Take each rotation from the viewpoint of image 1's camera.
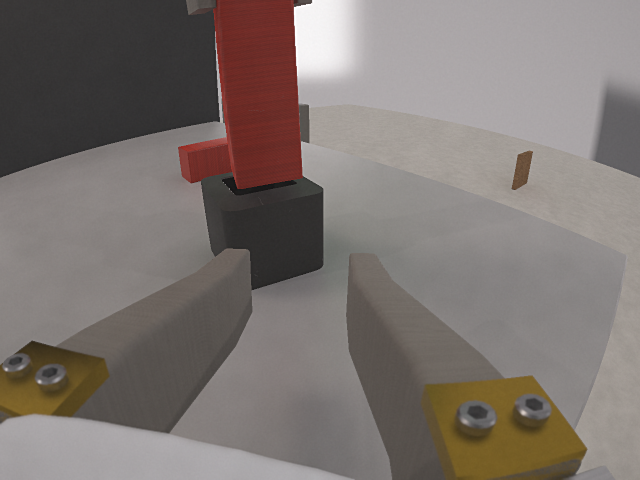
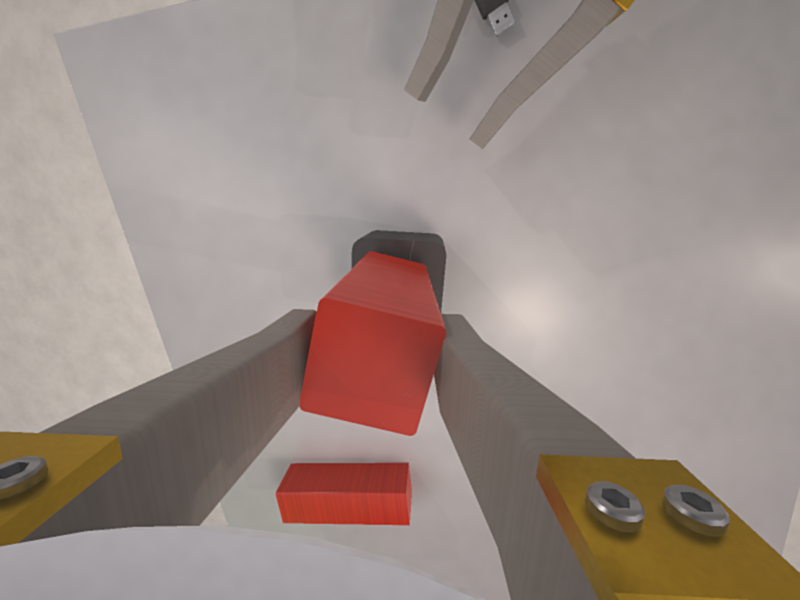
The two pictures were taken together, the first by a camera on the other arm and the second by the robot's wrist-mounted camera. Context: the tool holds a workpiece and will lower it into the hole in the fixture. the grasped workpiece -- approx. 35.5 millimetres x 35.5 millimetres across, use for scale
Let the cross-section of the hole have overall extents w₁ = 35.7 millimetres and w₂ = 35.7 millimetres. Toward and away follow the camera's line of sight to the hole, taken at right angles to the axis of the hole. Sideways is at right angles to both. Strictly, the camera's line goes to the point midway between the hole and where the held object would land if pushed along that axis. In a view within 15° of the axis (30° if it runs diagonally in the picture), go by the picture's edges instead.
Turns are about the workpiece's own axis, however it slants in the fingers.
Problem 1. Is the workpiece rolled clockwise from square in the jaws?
Yes
